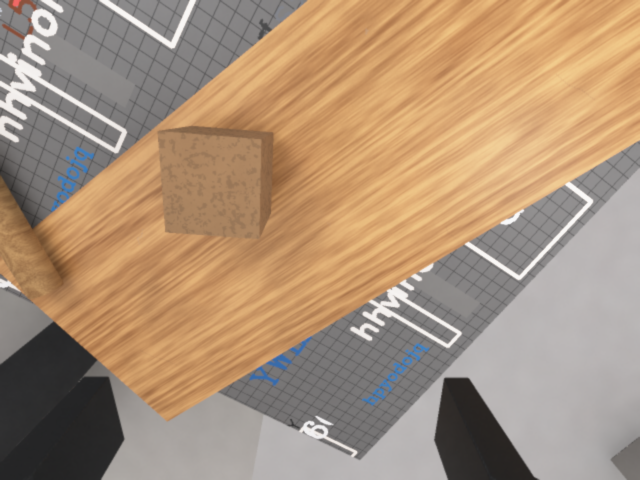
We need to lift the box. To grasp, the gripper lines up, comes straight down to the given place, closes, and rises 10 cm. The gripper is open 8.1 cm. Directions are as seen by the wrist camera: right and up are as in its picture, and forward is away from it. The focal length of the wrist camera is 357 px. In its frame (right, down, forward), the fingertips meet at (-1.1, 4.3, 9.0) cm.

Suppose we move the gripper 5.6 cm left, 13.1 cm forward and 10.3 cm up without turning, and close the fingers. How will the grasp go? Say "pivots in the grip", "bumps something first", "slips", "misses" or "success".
success
